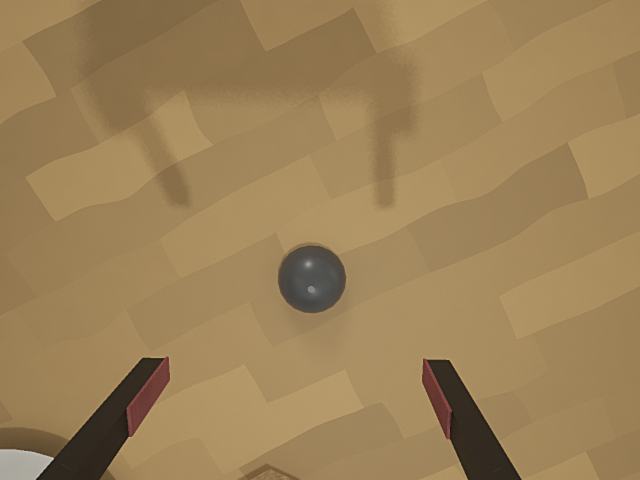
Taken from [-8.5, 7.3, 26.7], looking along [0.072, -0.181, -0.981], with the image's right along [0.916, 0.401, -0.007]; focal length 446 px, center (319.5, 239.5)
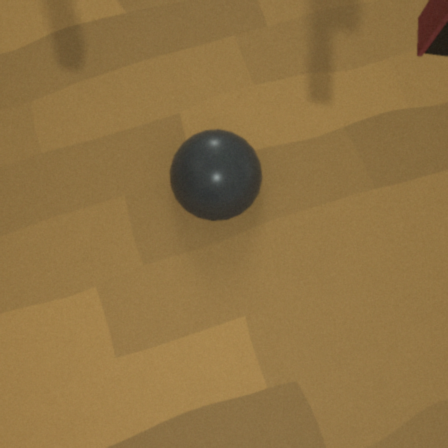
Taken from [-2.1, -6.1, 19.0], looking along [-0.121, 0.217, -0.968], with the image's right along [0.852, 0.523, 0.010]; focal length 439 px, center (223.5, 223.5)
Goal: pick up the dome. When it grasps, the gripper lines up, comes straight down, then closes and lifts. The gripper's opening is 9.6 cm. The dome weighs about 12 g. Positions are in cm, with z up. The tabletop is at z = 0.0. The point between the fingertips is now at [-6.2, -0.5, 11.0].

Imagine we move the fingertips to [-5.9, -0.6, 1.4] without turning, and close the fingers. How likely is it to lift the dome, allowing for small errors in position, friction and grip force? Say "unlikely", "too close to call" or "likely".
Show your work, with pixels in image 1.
Open fingertips: [229, 293] and [391, 294]
Their height above the table: 1.4 cm
Way in: clear.
The fingers overlap it by 0.8 cm from their tips.
They meet a corner or a slope.
That's too steep for friction to hold.
Answer: unlikely
